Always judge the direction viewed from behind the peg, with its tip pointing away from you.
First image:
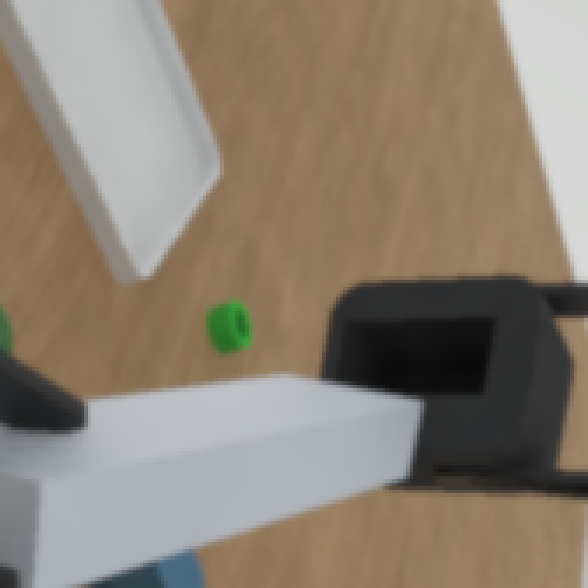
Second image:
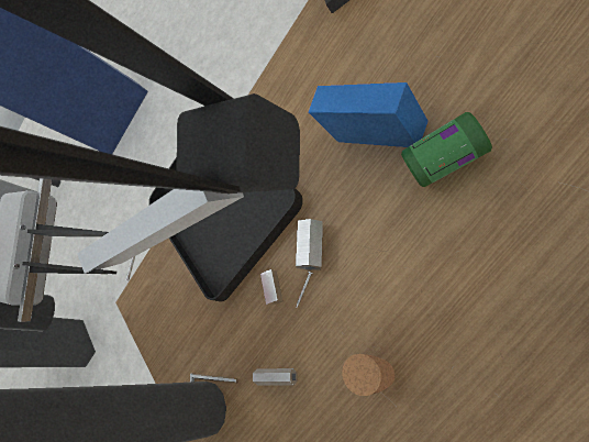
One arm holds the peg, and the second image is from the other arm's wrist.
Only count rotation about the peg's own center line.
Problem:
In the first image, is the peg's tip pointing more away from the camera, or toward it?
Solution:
Away
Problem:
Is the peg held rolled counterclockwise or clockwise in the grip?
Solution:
Clockwise
